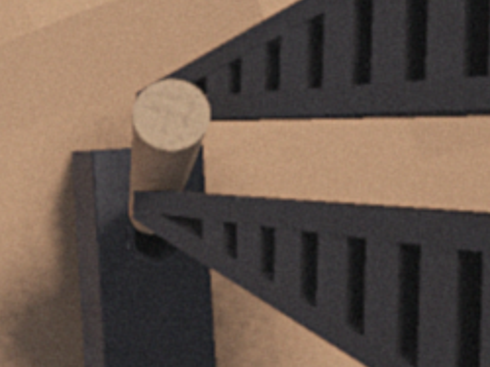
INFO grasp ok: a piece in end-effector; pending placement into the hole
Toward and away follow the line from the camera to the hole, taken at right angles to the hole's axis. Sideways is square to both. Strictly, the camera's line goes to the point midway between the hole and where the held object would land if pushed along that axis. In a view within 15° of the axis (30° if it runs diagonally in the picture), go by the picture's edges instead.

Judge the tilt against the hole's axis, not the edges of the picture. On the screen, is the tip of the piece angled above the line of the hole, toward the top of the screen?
No

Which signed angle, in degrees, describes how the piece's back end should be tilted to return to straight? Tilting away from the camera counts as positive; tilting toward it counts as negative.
+19°

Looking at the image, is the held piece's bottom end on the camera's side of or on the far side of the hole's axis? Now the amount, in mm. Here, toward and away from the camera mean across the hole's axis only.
Camera's side, 4.1 mm

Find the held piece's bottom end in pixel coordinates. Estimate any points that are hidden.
[150, 212]

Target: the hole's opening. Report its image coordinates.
[157, 237]

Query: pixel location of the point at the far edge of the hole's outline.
[179, 245]

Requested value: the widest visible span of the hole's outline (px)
47 px

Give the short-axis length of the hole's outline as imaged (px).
46 px

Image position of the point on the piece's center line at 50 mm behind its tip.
[164, 146]

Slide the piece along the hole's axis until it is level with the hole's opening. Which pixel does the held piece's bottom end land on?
[146, 211]
